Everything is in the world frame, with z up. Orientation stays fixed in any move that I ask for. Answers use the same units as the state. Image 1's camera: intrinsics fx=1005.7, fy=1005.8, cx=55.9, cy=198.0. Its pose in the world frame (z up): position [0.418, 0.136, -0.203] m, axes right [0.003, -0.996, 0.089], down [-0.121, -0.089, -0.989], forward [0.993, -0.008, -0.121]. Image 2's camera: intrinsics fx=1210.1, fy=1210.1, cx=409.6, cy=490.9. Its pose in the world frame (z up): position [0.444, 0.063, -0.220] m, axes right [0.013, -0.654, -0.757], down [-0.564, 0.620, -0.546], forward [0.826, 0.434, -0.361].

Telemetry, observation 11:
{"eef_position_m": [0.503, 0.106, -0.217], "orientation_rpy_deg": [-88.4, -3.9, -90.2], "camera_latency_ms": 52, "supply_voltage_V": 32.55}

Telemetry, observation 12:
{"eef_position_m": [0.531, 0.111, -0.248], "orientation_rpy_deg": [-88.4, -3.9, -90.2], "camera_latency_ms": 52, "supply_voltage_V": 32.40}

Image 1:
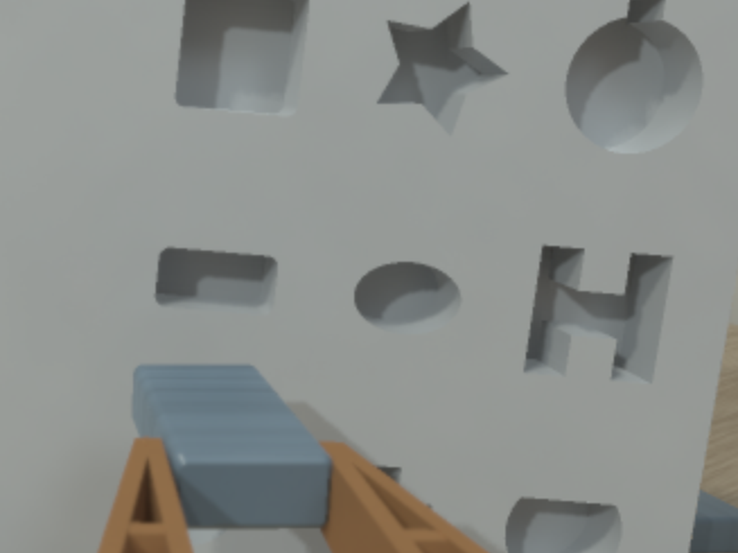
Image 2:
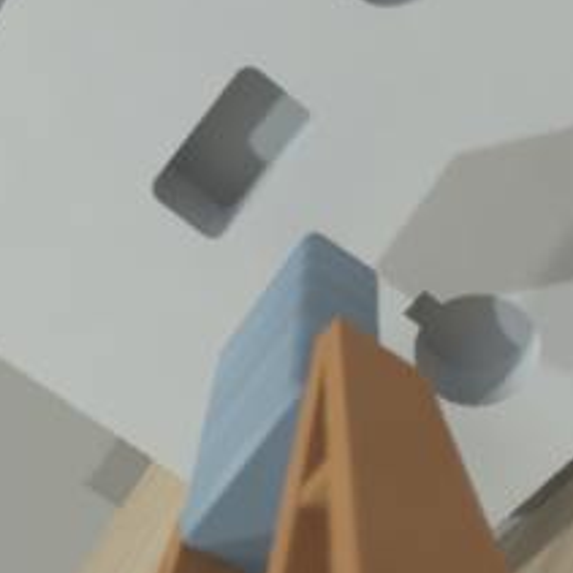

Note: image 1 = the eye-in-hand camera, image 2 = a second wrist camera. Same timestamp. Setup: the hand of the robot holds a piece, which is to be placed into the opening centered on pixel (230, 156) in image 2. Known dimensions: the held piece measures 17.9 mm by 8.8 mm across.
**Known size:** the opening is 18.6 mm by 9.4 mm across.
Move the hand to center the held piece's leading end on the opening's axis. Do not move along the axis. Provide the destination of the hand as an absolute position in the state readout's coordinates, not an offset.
[0.531, 0.107, -0.234]
